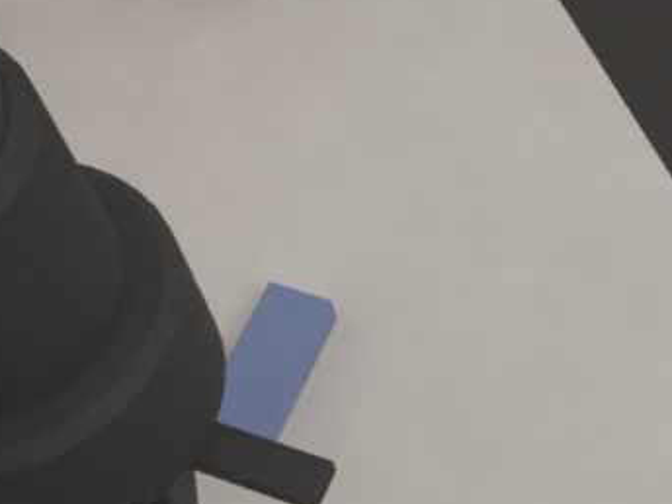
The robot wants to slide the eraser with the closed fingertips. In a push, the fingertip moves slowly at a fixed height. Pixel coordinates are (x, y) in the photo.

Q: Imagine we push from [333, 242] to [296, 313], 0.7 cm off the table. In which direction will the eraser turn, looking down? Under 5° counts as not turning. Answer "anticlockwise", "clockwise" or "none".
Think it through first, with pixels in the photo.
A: In the photo, it goes mostly down.
The center of mass is at [266, 371].
The push's line passes through the center of mass.
Pushing down, through the center of mass, slides it with almost no turn.
Answer: none
